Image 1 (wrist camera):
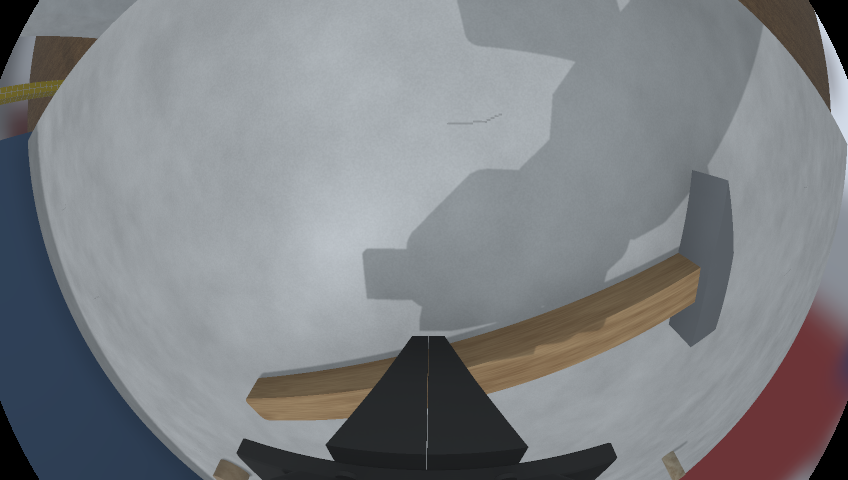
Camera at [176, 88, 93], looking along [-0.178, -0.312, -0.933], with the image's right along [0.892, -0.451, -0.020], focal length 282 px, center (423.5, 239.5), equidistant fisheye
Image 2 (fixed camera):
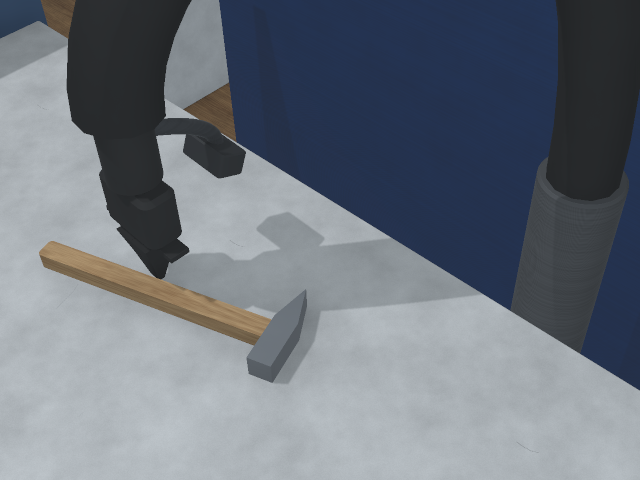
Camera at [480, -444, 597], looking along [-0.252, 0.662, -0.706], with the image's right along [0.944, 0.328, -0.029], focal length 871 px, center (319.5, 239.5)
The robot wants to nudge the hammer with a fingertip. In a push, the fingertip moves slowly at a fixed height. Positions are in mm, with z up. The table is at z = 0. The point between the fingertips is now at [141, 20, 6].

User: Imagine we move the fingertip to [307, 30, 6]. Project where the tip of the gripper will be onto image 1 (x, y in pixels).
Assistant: [725, 163]

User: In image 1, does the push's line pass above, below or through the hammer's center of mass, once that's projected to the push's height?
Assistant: Above it

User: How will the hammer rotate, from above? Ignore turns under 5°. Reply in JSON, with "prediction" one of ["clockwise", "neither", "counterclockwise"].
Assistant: {"prediction": "clockwise"}

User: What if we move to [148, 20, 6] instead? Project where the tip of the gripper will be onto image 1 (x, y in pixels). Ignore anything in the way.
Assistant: [443, 334]

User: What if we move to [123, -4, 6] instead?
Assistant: [416, 386]
